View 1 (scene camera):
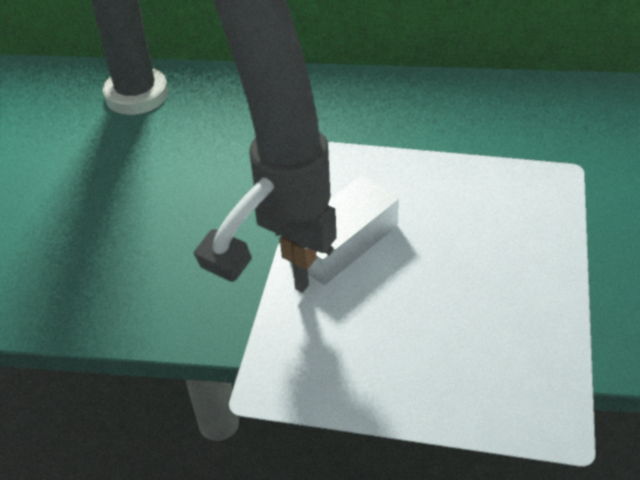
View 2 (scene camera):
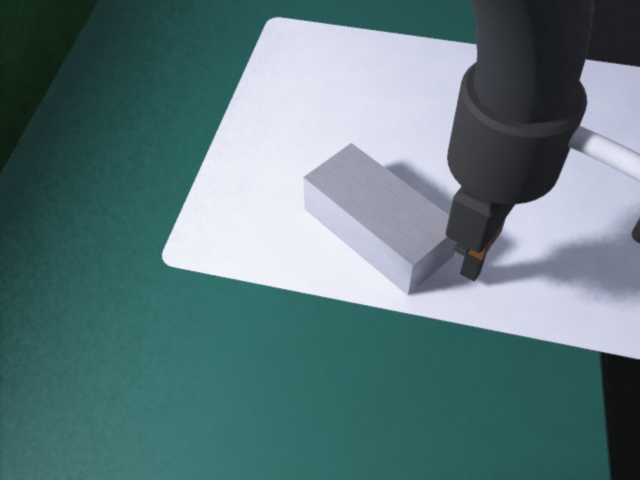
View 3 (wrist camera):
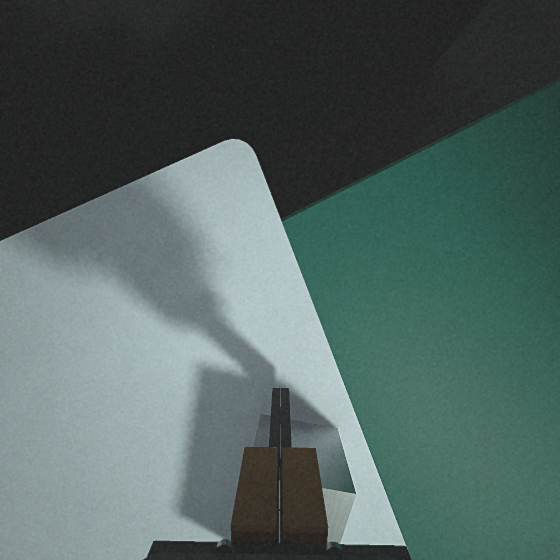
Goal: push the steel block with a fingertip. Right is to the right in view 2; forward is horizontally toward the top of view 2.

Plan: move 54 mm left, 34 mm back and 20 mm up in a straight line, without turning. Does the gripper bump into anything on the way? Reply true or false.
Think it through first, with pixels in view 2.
Path of the gripper's tip: (469, 274) to (410, 297)
Height above the table: 9 mm to 29 mm
Nothing is in the way.
Answer: false
